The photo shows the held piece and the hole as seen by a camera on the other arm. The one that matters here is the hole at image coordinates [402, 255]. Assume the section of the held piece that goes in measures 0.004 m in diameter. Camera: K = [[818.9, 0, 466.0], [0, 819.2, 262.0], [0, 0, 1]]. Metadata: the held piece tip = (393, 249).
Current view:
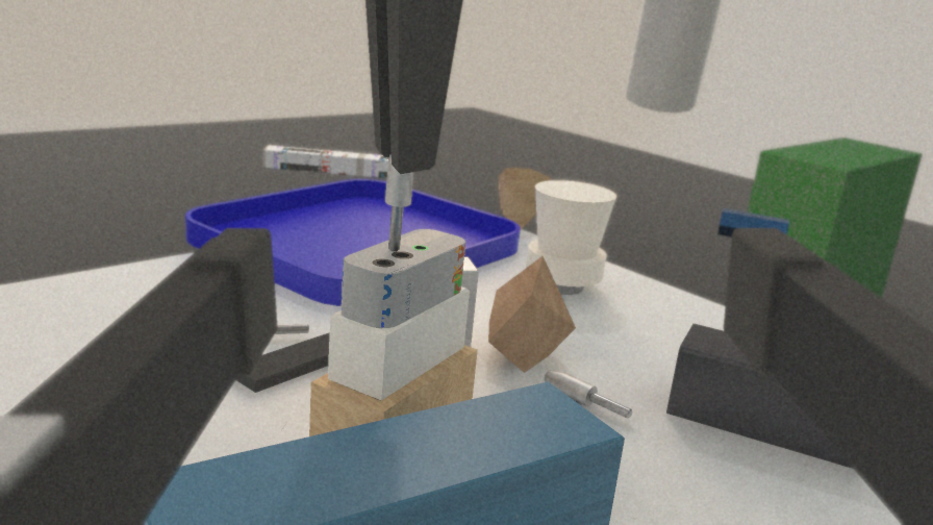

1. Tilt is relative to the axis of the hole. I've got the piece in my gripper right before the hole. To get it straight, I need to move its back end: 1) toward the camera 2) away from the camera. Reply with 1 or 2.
2
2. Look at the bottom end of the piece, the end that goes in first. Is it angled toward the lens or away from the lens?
away
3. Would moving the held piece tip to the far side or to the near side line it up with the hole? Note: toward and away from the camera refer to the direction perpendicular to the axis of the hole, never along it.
near side
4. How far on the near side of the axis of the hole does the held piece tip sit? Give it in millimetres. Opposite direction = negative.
-4.1
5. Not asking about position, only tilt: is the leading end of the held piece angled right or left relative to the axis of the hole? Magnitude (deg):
left, 1°
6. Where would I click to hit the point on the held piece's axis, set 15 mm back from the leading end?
(397, 209)
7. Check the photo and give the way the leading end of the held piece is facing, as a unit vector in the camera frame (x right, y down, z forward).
[-0.12, 0.88, 0.46]
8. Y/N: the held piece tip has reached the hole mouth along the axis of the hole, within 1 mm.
yes
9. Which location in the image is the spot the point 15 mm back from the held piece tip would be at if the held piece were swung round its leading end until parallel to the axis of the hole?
(396, 207)
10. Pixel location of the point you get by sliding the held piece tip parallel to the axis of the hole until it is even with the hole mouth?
(393, 250)
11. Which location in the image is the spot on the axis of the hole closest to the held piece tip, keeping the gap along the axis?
(402, 254)
